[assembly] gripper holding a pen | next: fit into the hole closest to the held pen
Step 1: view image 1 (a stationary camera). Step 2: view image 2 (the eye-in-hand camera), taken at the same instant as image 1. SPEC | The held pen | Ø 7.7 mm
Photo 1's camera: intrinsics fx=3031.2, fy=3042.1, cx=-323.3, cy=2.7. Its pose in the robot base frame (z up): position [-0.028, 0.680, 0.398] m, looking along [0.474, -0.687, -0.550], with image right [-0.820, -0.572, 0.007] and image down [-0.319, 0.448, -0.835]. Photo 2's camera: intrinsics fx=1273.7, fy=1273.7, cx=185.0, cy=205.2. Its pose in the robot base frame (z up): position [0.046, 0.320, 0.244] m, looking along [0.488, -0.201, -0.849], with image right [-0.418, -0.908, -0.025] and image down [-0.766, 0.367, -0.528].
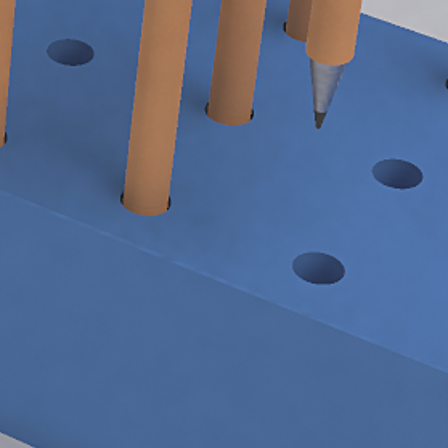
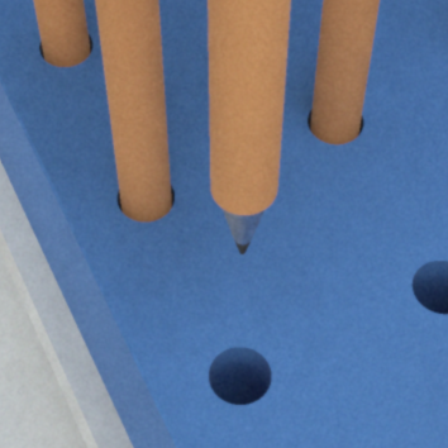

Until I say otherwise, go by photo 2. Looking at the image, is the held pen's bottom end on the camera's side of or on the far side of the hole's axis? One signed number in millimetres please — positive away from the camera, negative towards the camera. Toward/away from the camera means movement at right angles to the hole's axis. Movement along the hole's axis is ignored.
5
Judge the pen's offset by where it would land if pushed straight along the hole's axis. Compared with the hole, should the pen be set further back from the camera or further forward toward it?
Further forward
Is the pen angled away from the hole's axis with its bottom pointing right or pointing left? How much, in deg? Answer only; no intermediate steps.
0 degrees
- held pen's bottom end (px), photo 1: [318, 127]
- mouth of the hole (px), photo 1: [318, 268]
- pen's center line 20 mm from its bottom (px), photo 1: [333, 26]
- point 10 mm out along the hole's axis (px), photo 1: [325, 220]
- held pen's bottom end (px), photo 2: [242, 251]
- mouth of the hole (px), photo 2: [240, 375]
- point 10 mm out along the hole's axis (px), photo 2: [240, 344]
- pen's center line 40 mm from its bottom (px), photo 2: [247, 48]
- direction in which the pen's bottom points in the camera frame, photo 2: [0.02, 0.53, 0.85]
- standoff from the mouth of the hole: 26 mm
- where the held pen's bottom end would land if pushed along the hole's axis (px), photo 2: [240, 342]
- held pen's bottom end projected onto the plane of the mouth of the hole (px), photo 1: [299, 252]
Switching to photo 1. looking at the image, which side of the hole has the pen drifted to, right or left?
left
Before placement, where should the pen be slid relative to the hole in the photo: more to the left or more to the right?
It should be slid more to the right.
